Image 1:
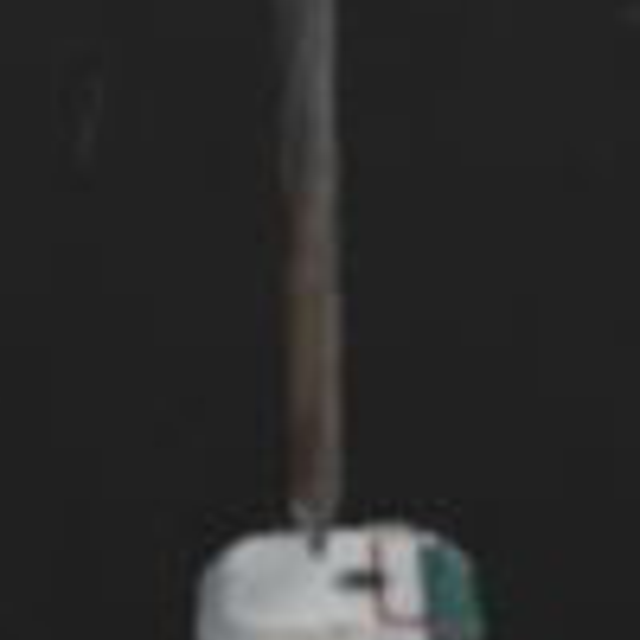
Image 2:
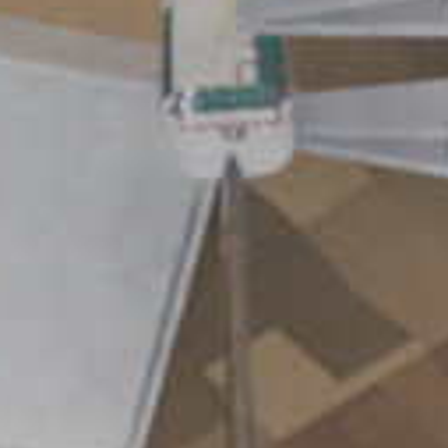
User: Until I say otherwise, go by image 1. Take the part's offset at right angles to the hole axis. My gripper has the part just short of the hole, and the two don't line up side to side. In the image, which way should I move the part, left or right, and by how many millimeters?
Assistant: Right, 2.3 mm
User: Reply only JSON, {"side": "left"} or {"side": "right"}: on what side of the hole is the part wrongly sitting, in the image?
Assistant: {"side": "left"}
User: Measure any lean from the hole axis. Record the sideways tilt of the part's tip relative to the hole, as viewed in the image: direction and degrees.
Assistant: Left, 2°
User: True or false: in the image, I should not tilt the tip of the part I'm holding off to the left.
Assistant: True
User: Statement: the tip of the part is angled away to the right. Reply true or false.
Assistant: false
